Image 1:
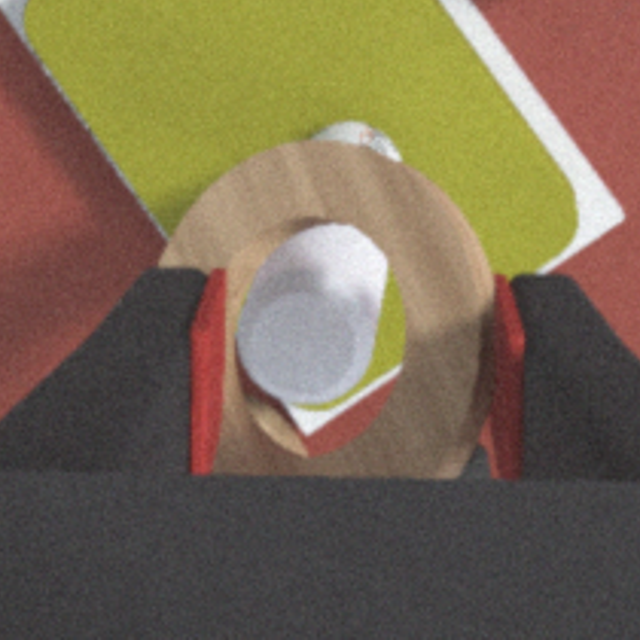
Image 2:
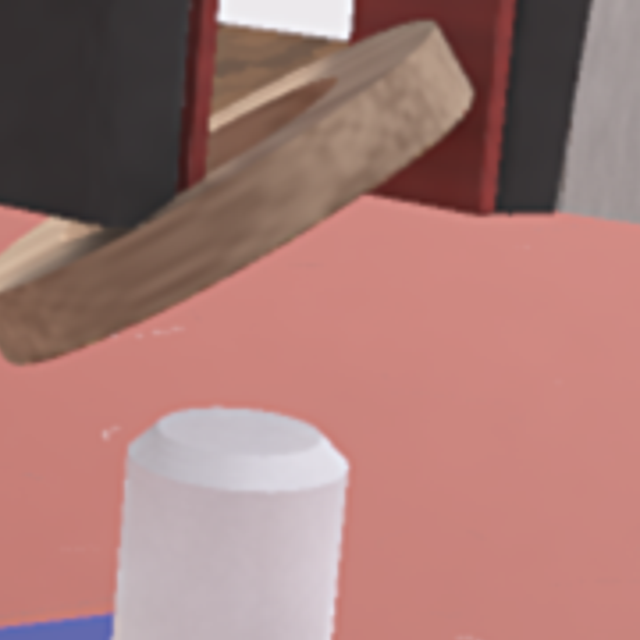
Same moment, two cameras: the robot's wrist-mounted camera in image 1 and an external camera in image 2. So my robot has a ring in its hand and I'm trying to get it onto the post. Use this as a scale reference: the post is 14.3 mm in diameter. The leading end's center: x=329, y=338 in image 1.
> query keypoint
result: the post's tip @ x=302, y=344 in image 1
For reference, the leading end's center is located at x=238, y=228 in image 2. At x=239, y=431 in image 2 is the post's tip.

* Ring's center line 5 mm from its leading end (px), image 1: x=304, y=333
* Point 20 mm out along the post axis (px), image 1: x=275, y=441
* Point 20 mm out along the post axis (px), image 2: x=266, y=128
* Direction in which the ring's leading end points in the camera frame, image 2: [0.51, 0.84, 0.18]
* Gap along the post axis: 11.7 mm
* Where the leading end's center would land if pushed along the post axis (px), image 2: x=223, y=400
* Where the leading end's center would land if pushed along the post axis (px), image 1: x=341, y=288
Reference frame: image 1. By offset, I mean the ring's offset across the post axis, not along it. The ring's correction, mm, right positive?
-2.3 mm
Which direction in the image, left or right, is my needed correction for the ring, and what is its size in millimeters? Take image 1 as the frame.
Left, 2.3 mm
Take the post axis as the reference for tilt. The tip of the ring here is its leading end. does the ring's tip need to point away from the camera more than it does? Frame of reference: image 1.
no
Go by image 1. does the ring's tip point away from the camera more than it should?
yes
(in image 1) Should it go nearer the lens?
No
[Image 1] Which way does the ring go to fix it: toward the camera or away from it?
Away from the camera, 6.7 mm.
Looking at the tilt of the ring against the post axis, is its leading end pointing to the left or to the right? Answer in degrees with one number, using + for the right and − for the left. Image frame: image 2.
34.3
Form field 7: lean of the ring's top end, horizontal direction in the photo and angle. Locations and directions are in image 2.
Left, 34.3°
